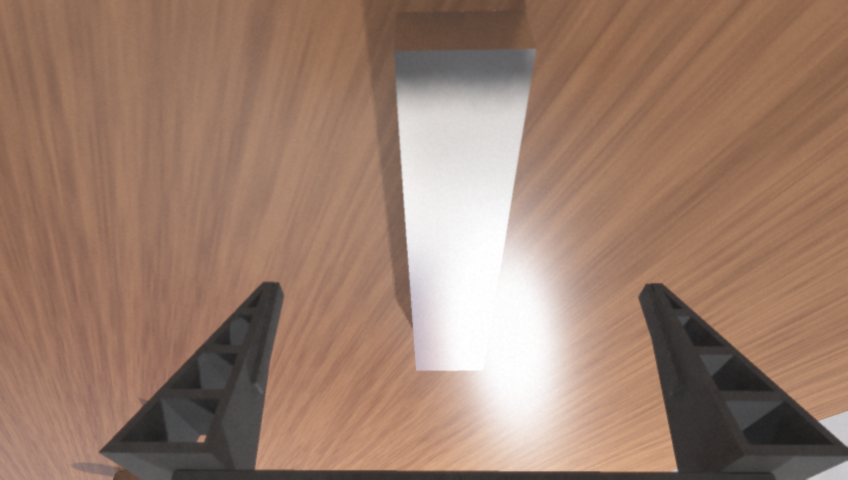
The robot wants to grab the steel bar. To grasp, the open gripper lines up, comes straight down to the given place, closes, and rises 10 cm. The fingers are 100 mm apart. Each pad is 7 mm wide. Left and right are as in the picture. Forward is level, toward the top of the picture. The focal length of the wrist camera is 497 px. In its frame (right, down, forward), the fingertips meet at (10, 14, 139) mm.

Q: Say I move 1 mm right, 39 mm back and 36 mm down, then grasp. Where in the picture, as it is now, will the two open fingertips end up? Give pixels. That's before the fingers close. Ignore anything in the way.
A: (323, 266) and (582, 267)

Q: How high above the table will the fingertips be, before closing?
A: 9 mm

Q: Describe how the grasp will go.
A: It's held firmly, and lifts cleanly.

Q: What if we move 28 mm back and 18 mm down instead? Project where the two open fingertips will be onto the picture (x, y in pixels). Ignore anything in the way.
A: (309, 290) and (599, 291)

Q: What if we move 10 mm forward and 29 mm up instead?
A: (248, 367) and (691, 369)
